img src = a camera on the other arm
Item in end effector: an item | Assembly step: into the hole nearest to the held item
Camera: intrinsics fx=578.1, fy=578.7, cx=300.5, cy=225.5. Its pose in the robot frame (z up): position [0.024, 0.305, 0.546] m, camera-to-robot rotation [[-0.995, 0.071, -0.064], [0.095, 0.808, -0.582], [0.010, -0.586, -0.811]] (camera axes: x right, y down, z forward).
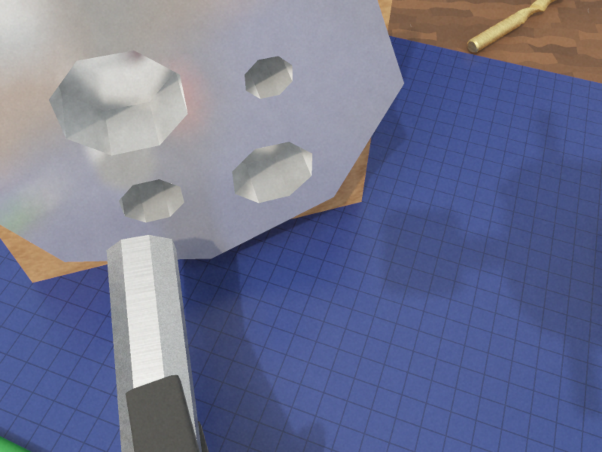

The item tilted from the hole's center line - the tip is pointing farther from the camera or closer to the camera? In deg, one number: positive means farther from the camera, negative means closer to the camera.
-12
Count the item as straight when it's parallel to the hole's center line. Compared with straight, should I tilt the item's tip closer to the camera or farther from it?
Farther from the camera.
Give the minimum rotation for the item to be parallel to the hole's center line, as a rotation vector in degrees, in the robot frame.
[11, 2, 5]
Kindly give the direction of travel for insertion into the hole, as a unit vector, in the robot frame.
[0.21, -0.98, 0.00]
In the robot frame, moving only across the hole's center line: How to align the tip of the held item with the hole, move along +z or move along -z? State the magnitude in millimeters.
0 mm
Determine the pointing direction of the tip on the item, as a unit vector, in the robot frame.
[0.11, -0.97, 0.20]
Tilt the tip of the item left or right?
Left
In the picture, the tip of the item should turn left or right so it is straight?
left
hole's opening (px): [152, 201]
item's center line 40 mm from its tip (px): [152, 354]
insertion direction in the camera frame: [-0.30, -0.78, 0.56]
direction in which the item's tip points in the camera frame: [-0.20, -0.90, 0.39]
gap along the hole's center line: 22 mm
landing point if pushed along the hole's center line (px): [134, 205]
